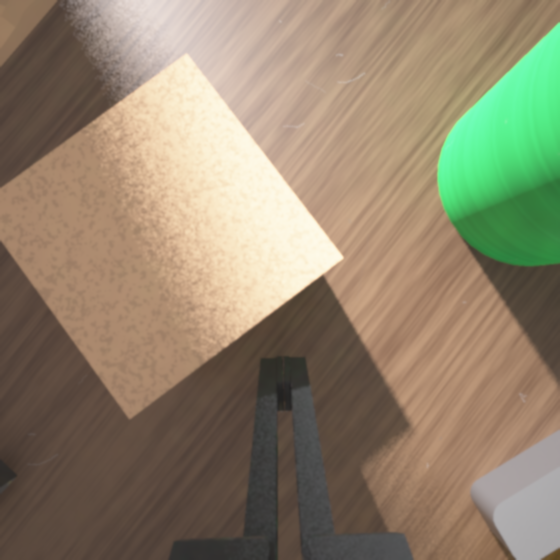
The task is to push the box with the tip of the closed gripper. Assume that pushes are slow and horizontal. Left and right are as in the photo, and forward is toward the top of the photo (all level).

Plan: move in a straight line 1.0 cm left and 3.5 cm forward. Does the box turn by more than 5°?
Yes.

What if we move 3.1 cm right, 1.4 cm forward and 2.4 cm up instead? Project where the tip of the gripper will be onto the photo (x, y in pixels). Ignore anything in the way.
(391, 339)

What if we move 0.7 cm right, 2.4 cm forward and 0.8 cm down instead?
(300, 302)
